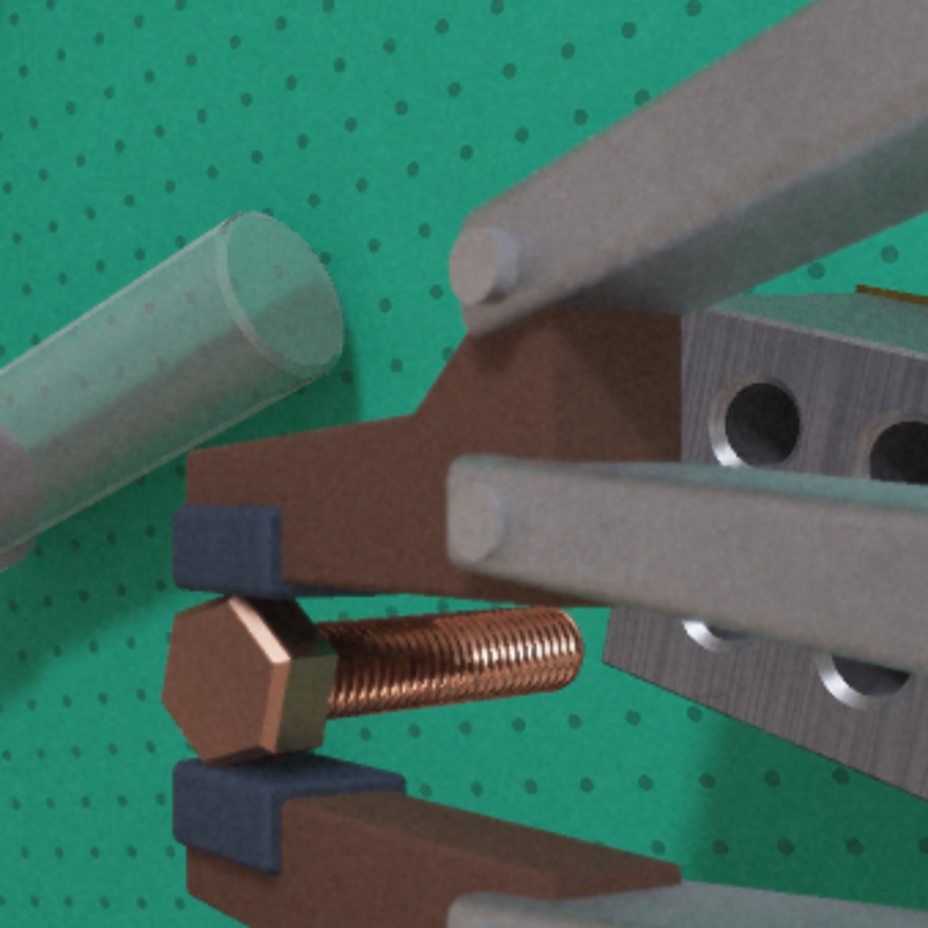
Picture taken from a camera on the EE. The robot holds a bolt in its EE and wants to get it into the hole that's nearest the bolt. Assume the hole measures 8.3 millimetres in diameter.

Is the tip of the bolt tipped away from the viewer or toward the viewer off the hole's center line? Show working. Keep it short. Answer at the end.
If it were straight, the bolt would be seen about 42° from end-on
It's seen about 35° from end-on
Its rear end leans 42 - 35 = 7° toward the viewer, so its tip points away from the viewer
Final answer: Away
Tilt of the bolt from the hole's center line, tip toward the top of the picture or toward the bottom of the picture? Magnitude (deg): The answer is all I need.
2 deg down
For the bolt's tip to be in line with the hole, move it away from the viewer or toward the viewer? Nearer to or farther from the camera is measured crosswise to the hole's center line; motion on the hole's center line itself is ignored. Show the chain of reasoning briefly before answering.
Tip at (549, 648), hole at (721, 601)
Gap along the axis ≈ 24.8 mm
Pushed straight in, it lands at (718, 618)
Its miss has a component of 5.8 px away from the viewer
Scale that way ≈ 8.5 px/mm
Offset = 5.8 / 8.5 = 0.7 mm
Final answer: Toward
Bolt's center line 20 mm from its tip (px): (409, 662)
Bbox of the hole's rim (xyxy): [686, 559, 757, 642]
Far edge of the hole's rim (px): (687, 607)
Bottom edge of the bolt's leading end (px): (556, 690)
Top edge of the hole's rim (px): (712, 559)
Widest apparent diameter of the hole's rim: 84 px
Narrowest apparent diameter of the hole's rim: 70 px
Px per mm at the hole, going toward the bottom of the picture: 10.2
